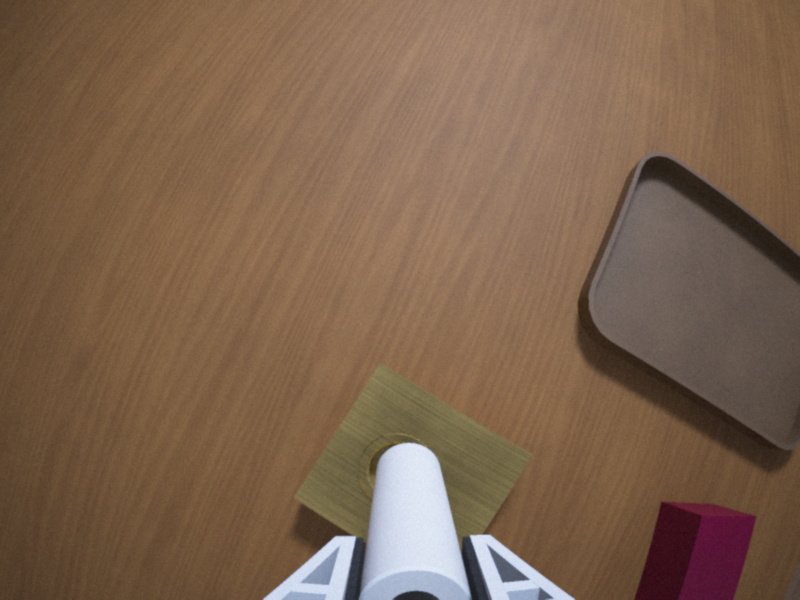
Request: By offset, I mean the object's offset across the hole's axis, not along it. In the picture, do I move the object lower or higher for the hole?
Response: Move it lower in the picture.

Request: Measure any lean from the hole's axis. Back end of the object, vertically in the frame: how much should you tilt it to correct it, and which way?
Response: 12°, up

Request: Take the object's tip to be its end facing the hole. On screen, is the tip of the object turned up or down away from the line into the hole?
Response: up

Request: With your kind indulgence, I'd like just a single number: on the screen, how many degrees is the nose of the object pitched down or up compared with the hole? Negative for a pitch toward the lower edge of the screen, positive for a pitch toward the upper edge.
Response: +12°

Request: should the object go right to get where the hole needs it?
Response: no
